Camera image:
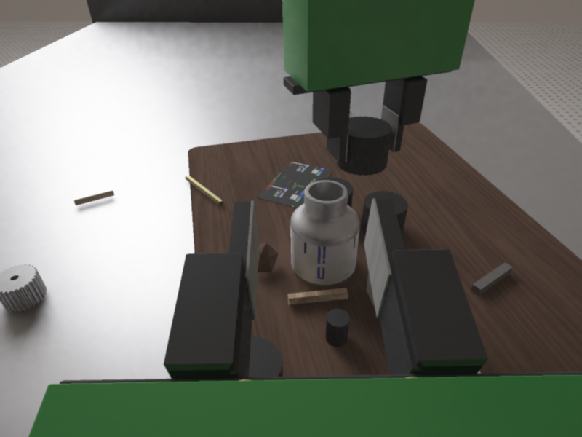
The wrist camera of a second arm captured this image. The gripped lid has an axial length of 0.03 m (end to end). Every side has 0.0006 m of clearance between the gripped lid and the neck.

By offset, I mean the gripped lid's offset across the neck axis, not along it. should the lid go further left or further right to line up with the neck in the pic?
further left
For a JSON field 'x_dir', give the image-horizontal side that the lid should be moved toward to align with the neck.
left
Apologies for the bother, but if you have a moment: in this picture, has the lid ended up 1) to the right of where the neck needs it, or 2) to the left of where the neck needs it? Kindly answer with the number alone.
1
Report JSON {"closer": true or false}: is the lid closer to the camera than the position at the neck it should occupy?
{"closer": false}
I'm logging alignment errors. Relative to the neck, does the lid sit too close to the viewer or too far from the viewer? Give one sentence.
It sits too far from the viewer.
